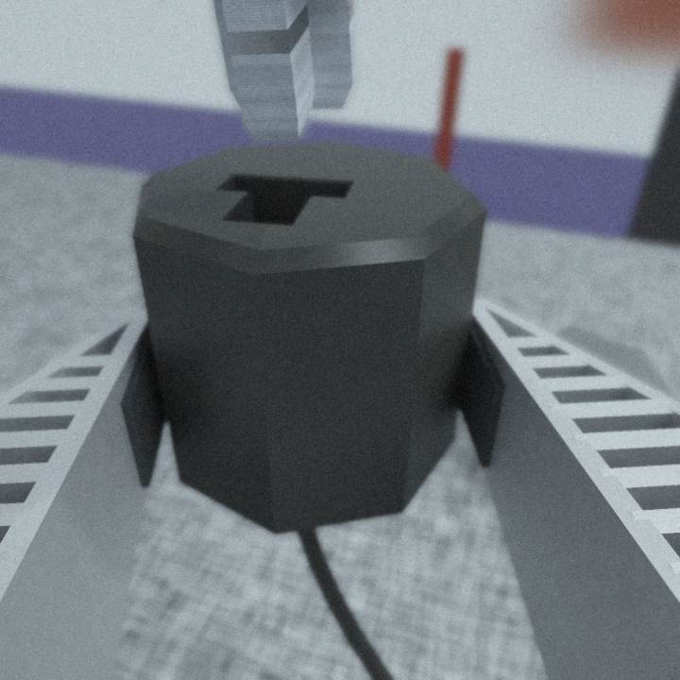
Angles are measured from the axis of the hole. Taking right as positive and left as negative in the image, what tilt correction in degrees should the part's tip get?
-5°

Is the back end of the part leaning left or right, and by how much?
Left, 5°

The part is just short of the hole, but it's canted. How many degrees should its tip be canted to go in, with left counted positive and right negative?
+5°

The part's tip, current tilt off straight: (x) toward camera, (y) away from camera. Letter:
y

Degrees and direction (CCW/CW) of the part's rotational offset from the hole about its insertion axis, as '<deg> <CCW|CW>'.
2 CCW

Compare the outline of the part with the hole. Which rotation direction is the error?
Counterclockwise

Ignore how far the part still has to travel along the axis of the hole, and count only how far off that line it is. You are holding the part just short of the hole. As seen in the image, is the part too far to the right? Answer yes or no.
Yes

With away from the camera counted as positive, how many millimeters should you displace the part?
3.9 mm

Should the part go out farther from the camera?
Yes
